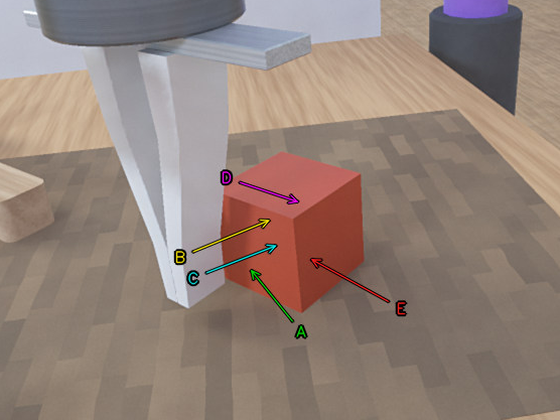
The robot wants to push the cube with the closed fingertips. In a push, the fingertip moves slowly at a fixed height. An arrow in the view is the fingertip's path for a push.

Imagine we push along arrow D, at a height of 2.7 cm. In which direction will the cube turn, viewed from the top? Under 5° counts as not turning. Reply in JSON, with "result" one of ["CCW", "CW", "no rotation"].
{"result": "CW"}
